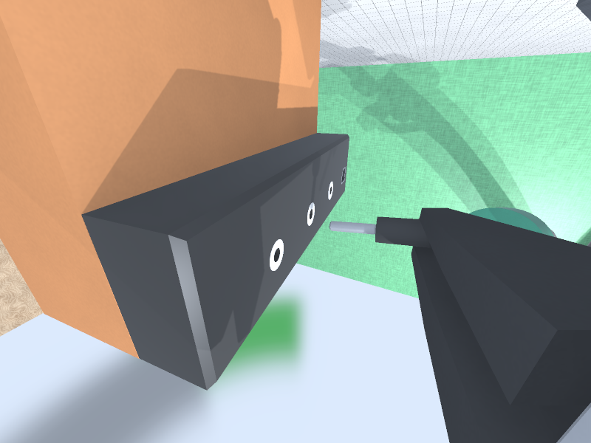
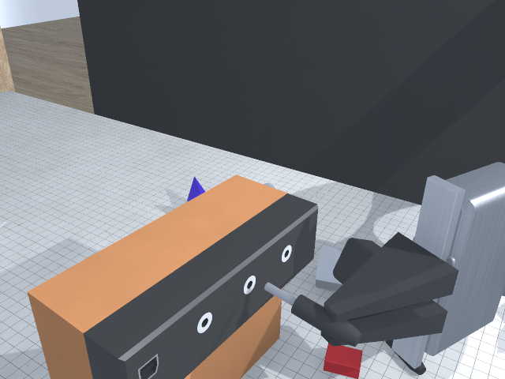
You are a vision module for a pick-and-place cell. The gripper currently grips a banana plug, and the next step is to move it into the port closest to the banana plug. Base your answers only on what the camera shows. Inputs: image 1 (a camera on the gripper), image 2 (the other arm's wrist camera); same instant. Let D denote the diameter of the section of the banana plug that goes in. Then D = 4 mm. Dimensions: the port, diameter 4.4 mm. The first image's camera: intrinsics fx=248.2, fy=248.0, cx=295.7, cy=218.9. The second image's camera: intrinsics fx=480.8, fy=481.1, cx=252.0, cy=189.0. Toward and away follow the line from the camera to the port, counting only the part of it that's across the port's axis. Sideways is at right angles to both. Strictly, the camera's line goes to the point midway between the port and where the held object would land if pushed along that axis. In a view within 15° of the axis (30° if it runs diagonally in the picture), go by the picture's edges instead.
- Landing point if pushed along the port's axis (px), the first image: (309, 222)
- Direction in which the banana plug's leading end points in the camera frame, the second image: [-0.79, -0.38, 0.48]
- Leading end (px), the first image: (330, 225)
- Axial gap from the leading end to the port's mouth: 8.7 mm
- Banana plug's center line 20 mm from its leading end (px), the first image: (382, 229)
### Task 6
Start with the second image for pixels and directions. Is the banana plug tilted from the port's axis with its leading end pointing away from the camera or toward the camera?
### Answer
Toward
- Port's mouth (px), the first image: (311, 214)
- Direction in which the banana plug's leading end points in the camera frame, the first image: [-0.93, -0.07, 0.36]
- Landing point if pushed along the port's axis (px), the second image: (251, 278)
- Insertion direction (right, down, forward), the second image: [-0.80, -0.30, 0.53]
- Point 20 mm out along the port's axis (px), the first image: (359, 221)
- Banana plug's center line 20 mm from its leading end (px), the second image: (300, 306)
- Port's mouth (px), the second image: (249, 284)
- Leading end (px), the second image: (265, 285)
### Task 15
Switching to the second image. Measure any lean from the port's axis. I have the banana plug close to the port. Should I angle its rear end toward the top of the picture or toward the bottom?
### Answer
Top
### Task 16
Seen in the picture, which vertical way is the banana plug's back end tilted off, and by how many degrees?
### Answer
Down, 4.0°
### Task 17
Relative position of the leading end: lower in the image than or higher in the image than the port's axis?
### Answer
Higher
